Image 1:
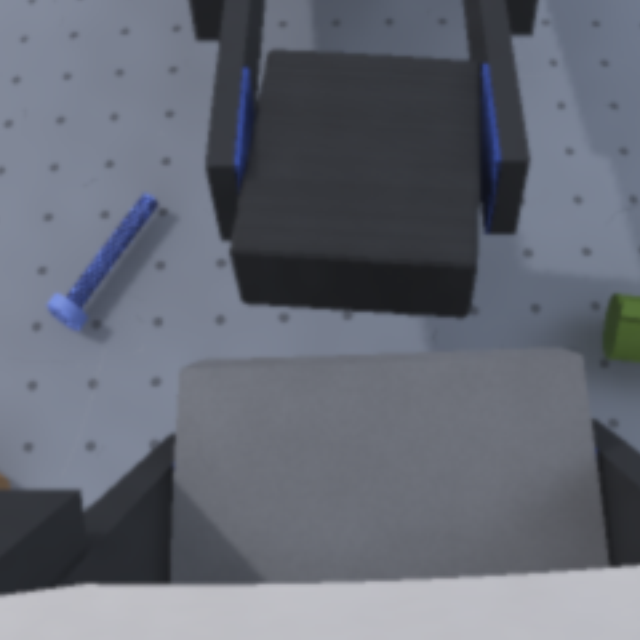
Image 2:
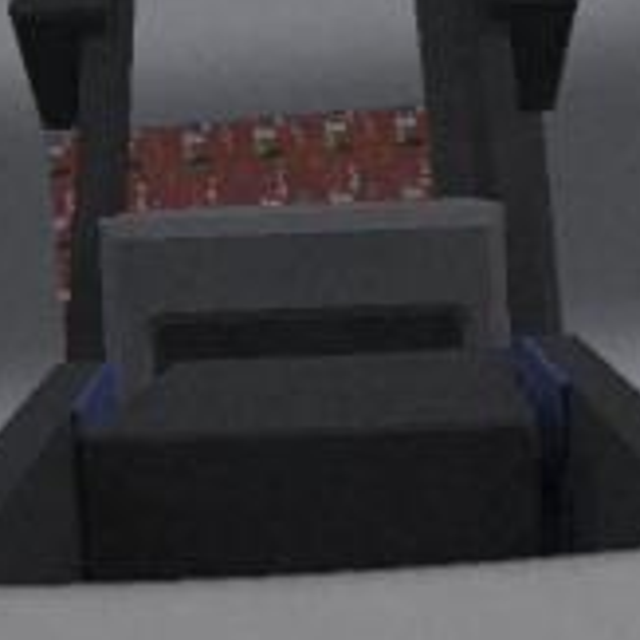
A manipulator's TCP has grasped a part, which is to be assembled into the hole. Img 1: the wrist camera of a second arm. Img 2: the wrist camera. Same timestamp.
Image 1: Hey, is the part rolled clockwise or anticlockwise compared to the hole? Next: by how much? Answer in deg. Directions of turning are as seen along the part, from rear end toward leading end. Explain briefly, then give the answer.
Across its leading end, its midline runs from (237, 280) to (470, 294)
Matched to the hole, that would run from (238, 280) to (470, 293)
So it's rolled about 1° anticlockwise
So: 1° anticlockwise

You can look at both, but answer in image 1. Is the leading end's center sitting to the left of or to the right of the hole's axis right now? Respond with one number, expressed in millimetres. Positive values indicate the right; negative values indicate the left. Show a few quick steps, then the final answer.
Leading end at (353, 287), hole at (381, 413)
Gap along the axis ≈ 23.2 mm
Pushed straight in, it lands at (355, 416)
Its miss has a component of 26.0 px to the left
Scale that way ≈ 6.46 px/mm
Offset = 26.0 / 6.46 = 4.0 mm
So: -4.0

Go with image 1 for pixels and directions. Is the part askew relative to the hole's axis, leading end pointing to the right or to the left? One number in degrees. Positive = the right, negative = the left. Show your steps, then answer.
Leading end at (353, 287)
30 mm back along its center line: (367, 145)
If it were straight, that would be at (351, 144)
The difference has a component of 16.8 px to the right
At about 5.49 px/mm, that's 16.8 / 5.49 = 3.1 mm
Its rear end leans asin(3.1 / 30) = 6° that way, so its leading end points to the left
So: -6

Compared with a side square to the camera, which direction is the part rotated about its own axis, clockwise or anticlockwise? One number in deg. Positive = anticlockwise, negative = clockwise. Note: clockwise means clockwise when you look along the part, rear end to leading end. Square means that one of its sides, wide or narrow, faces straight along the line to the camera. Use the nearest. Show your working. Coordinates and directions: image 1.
Across its leading end, its midline runs from (237, 280) to (470, 294)
Square to the camera, that would run from (237, 275) to (469, 298)
So it's rolled about 4° clockwise
So: -4

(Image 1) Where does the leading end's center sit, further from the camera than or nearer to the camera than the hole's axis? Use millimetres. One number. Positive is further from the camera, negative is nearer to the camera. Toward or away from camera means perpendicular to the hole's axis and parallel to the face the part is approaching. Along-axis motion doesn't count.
1.0

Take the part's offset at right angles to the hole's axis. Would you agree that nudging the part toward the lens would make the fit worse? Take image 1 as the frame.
No
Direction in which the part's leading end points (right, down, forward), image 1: [-0.04, 0.87, -0.48]
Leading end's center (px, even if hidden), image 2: (345, 430)
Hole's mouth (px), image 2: (309, 392)
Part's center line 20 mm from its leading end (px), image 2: (332, 468)
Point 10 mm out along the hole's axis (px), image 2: (310, 404)
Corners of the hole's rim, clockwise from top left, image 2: (149, 325), (463, 313), (468, 455), (157, 469)
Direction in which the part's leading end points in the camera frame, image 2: [0.03, -0.03, 1.00]
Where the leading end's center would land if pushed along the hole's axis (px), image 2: (340, 398)
